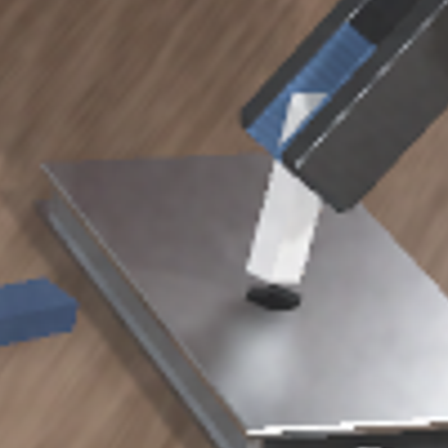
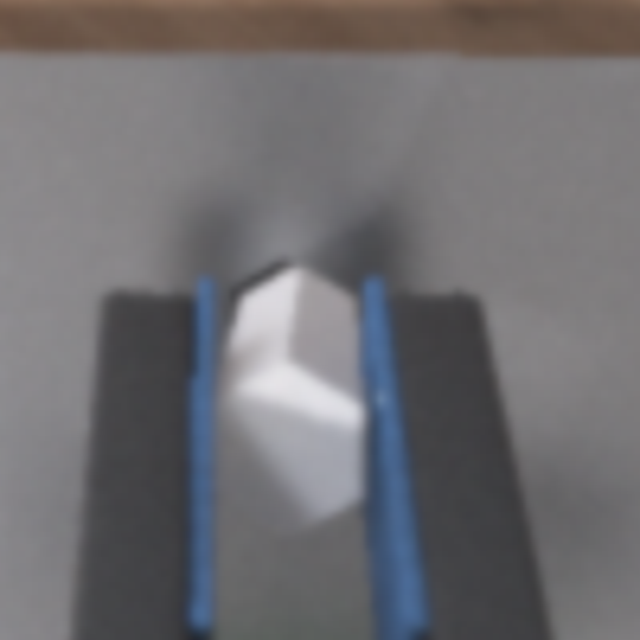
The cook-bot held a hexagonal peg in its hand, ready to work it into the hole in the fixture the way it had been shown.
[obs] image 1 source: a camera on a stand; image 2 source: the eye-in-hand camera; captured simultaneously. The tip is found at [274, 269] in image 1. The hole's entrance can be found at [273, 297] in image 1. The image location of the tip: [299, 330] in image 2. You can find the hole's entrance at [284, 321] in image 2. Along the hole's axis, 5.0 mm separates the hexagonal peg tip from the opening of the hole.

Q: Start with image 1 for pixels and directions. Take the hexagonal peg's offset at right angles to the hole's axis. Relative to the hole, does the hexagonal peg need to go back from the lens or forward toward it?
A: Forward toward the lens, 1.2 mm.
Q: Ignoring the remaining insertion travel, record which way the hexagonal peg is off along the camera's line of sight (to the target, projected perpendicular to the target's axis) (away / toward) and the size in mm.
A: Away, 1.2 mm
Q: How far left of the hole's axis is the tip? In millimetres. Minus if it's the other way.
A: 0.8
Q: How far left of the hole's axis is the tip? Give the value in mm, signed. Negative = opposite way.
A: 0.8
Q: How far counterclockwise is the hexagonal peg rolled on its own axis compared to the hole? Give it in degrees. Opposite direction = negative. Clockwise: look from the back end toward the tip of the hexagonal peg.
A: 0
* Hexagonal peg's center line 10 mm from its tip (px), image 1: [287, 221]
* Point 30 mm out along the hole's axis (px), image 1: [304, 150]
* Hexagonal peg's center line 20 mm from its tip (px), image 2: [292, 391]
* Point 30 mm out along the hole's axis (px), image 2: [279, 397]
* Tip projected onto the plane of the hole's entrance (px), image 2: [299, 320]
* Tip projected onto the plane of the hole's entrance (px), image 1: [269, 294]
